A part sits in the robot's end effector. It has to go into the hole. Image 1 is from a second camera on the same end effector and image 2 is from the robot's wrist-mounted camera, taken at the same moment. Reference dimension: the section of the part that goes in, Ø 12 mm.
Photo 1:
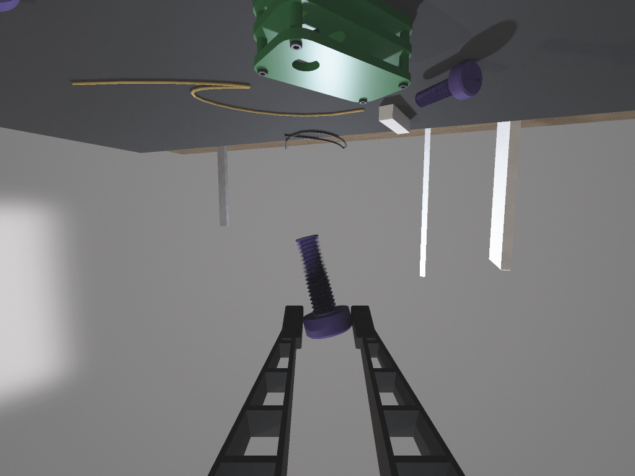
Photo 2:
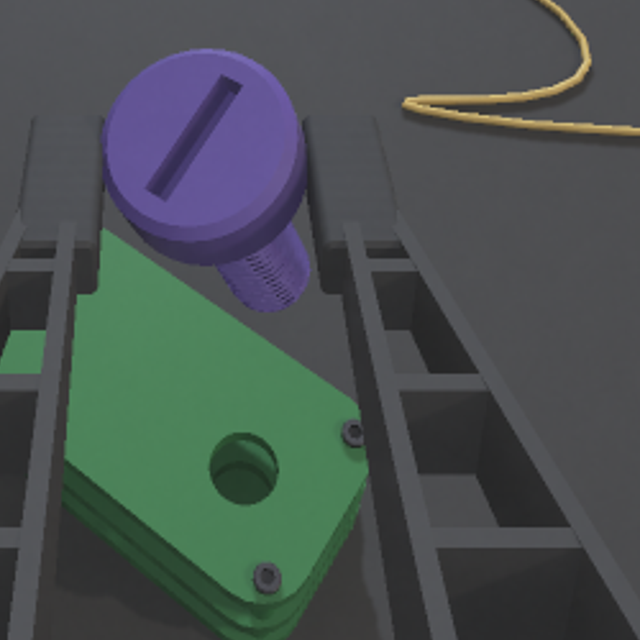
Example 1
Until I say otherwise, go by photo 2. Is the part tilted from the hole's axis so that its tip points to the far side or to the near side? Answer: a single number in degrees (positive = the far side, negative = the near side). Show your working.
Tip at (268, 271)
30 mm back along its center line: (224, 190)
If it were straight, that would be at (282, 151)
The difference has a component of 41.9 px to the near side
At about 7.14 px/mm, that's 41.9 / 7.14 = 5.9 mm
Its tail end leans asin(5.9 / 30) = 11° that way, so its tip points to the far side
Final answer: 11
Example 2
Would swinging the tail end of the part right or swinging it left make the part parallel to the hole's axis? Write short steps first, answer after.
Tip at (268, 271)
30 mm back along its center line: (224, 190)
If it were straight, that would be at (282, 151)
The difference has a component of 52.7 px left
At about 8.21 px/mm, that's 52.7 / 8.21 = 6.4 mm
Its tail end leans asin(6.4 / 30) = 12° that way, so its tip points right
Final answer: right
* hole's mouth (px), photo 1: (305, 65)
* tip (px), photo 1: (306, 237)
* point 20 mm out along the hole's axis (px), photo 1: (306, 109)
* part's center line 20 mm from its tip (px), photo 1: (316, 277)
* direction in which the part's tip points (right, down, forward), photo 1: [-0.24, -0.97, 0.05]
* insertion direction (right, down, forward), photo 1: [0.00, -0.99, -0.11]
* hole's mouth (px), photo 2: (243, 468)
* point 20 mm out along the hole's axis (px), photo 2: (248, 424)
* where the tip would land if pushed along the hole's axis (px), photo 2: (243, 486)
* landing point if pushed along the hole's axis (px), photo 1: (306, 61)
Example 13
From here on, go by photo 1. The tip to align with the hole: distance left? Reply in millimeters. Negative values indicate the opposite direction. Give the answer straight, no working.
0.1
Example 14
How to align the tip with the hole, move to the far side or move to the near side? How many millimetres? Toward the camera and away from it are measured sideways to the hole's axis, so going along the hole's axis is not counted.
3.2 mm to the far side
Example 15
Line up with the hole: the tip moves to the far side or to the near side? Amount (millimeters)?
3.2 mm to the far side
